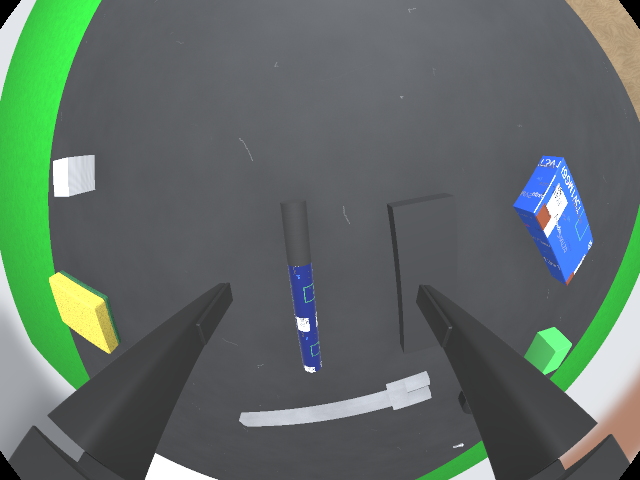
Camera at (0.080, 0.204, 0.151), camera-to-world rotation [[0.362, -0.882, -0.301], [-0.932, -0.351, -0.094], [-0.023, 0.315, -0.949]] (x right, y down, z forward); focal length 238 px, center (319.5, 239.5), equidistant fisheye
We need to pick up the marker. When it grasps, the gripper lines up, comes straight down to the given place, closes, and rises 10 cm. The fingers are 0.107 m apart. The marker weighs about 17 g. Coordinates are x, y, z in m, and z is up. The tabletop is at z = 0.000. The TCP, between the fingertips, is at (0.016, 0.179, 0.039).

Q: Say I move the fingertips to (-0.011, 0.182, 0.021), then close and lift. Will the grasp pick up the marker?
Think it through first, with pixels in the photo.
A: Open fingertips: (229, 306) and (385, 310)
Their height above the table: 0.021 m
Way in: clear.
Between the pads: nothing. They close 0.005 m short of it.
Answer: No.
